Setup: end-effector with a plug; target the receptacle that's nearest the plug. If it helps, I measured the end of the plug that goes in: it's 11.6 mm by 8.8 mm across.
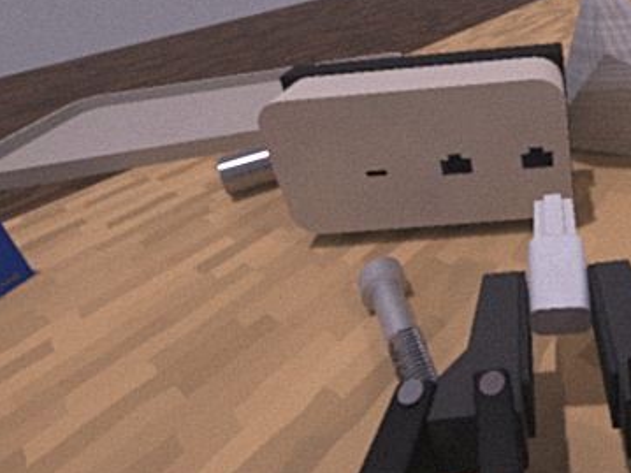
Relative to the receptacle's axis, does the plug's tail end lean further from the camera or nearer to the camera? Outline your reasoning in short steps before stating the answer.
If it were straight, the plug would be seen about 38° from end-on
It's seen about 47° from end-on
Its tail end leans 47 - 38 = 9° further from the camera, so its tip points nearer to the camera
=> further
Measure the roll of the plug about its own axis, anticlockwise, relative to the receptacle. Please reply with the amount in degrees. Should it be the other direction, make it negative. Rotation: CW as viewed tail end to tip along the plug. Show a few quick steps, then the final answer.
Across its tip, its midline runs from x=534, y=208 to x=572, y=205
Matched to the receptacle, that would run from x=535, y=208 to x=572, y=205
So it's rolled about 0°
=> 0
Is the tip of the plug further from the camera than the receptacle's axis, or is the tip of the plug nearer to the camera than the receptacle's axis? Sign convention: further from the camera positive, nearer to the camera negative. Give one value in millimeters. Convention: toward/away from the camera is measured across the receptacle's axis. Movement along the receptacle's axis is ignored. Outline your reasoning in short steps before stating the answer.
Tip at x=553, y=206, receptacle at x=537, y=160
Gap along the axis ≈ 32.4 mm
Pushed straight in, it lands at x=550, y=151
Its miss has a component of 8.7 px nearer to the camera
Scale that way ≈ 2.27 px/mm
Offset = 8.7 / 2.27 = 3.8 mm
=> -3.8
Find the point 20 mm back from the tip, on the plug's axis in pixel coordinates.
x=557, y=263
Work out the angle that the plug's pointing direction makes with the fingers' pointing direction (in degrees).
12
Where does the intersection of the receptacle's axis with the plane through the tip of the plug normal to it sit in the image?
x=538, y=217
